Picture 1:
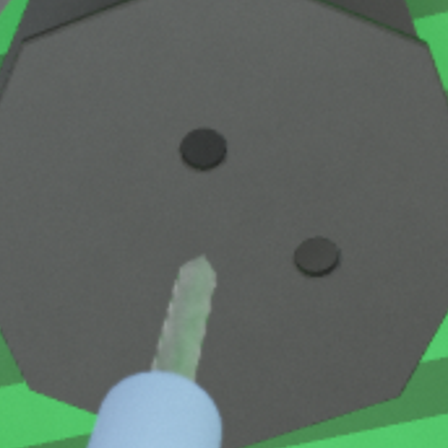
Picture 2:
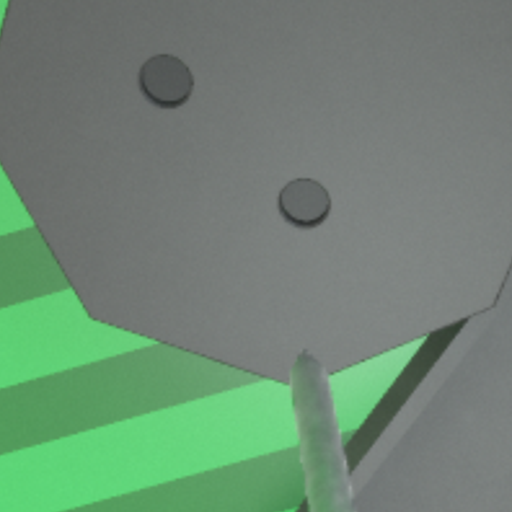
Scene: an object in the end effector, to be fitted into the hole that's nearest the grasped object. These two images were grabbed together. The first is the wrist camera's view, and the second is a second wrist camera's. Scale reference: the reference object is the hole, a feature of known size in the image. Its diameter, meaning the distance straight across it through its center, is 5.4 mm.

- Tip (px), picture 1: [201, 257]
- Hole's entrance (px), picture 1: [203, 151]
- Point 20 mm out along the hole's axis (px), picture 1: [209, 220]
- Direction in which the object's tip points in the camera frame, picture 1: [0.17, -0.32, 0.93]
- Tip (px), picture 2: [303, 351]
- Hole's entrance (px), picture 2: [304, 203]
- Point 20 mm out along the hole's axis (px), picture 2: [296, 265]
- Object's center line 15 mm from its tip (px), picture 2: [318, 429]
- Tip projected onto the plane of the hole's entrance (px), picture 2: [316, 228]
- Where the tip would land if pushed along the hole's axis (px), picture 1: [193, 127]
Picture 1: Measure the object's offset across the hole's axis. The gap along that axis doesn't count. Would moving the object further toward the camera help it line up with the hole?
No
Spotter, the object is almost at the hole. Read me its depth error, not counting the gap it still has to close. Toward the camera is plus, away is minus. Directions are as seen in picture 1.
+3.1 mm
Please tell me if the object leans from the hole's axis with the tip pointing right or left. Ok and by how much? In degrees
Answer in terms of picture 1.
6.5 degrees right
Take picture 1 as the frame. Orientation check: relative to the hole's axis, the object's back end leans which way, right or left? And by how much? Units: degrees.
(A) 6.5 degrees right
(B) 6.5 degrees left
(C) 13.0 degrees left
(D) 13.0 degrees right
B
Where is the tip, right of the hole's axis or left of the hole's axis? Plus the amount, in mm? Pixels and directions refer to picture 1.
1.0 mm left
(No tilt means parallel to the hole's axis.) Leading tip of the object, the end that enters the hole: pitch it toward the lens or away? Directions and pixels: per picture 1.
Toward the lens
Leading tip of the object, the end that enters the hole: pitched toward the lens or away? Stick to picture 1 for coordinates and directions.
Away
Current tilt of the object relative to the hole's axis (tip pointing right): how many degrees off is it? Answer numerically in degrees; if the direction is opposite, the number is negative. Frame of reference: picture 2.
-7.5
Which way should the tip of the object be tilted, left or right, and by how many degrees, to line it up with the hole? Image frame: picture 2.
Right, 7.5 degrees
